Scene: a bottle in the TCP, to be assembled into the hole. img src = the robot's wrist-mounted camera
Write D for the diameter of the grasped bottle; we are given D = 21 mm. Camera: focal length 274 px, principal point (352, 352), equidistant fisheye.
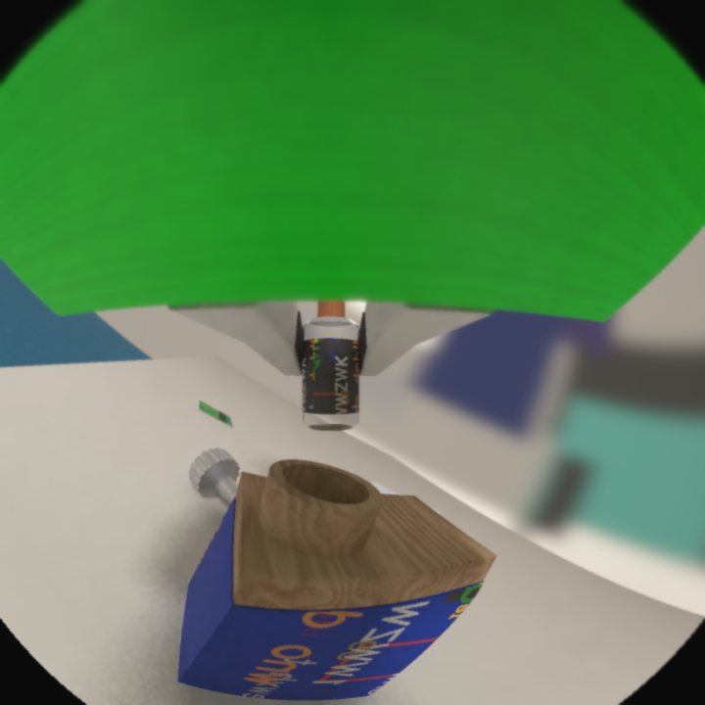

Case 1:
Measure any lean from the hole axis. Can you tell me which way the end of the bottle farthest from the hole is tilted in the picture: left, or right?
Left

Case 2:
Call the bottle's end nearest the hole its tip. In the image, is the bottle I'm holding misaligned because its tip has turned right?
Yes

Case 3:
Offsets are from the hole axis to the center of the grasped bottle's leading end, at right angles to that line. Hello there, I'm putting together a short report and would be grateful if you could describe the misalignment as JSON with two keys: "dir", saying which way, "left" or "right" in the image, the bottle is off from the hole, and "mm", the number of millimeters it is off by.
{"dir": "left", "mm": 3.8}

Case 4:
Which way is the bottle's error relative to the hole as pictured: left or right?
Left

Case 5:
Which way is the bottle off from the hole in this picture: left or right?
left

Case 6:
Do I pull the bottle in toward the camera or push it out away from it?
Pull it in toward the camera, 26.6 mm.
